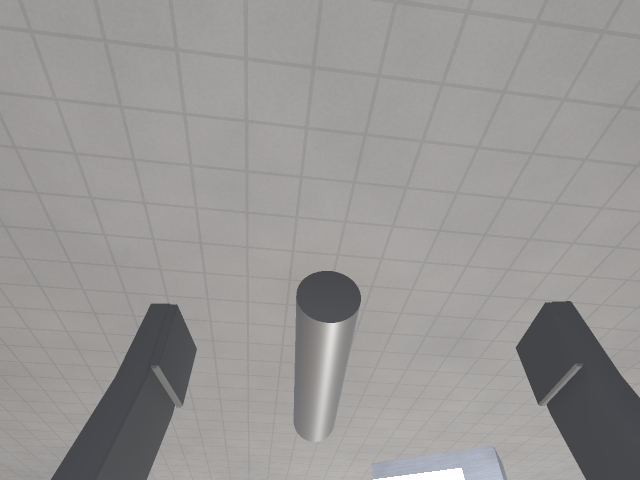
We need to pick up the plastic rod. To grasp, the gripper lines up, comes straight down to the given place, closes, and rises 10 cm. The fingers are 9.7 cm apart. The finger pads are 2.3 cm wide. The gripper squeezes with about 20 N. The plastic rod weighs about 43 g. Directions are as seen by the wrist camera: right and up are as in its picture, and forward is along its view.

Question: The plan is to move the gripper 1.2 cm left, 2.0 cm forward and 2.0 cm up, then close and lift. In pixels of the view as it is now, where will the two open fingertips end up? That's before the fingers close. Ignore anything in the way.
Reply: (172, 254) and (460, 253)

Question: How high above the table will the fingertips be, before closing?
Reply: 0.7 cm

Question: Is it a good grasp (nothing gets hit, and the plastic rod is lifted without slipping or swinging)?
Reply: No.
